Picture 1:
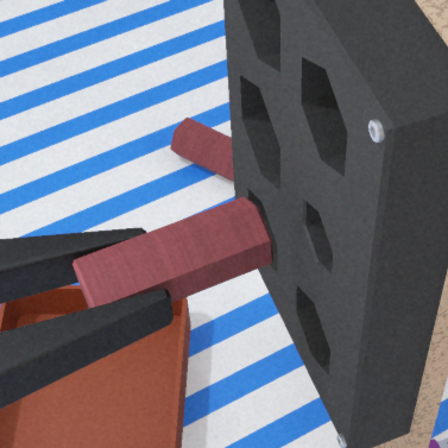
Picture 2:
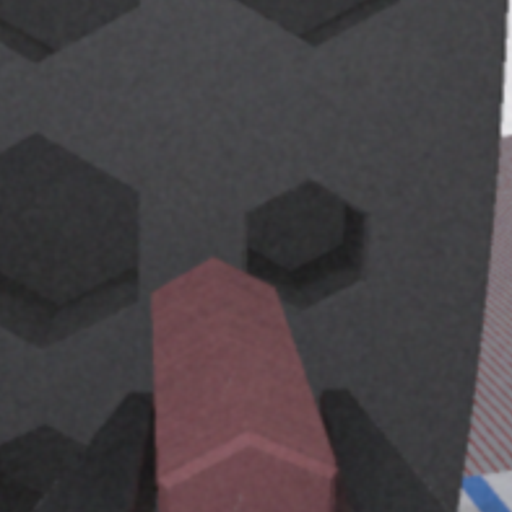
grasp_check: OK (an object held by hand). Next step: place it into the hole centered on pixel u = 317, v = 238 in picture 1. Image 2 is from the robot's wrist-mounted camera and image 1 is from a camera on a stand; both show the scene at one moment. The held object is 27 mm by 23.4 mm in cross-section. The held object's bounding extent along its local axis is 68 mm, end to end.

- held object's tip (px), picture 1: x=260, y=228
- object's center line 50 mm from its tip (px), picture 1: x=133, y=277
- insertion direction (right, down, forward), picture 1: [0.91, -0.31, 0.27]
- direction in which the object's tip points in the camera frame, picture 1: [0.89, -0.37, 0.27]
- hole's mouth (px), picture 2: x=306, y=249
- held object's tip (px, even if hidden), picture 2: x=213, y=320
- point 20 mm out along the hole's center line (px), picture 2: x=318, y=281
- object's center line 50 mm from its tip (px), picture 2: x=237, y=453
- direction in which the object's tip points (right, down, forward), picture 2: [-0.05, -0.20, 0.98]
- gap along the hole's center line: 14 mm
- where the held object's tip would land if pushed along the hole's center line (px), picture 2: x=212, y=294
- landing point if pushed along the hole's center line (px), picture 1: x=296, y=217

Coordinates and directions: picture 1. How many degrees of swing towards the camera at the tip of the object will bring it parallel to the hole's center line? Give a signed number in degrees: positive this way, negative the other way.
0

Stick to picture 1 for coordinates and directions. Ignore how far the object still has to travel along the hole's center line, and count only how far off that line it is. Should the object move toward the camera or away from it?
toward

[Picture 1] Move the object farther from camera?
No

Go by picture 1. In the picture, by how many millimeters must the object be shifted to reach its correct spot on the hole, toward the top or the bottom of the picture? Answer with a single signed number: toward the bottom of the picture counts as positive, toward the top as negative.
+10 mm

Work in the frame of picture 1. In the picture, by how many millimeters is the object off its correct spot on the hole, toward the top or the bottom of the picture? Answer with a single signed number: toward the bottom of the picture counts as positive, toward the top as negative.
-10 mm

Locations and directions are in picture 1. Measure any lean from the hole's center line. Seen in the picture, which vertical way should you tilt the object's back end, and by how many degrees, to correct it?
Up, 3°

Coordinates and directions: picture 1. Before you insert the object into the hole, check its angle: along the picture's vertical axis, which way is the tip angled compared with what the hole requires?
Up

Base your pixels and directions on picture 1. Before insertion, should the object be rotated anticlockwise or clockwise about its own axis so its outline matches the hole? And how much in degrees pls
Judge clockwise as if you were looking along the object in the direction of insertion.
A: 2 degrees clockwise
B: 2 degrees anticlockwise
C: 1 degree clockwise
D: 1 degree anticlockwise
A

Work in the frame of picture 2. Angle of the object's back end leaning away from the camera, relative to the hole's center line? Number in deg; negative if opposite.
2

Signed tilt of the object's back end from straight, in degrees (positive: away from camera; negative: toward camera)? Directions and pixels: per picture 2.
+2°
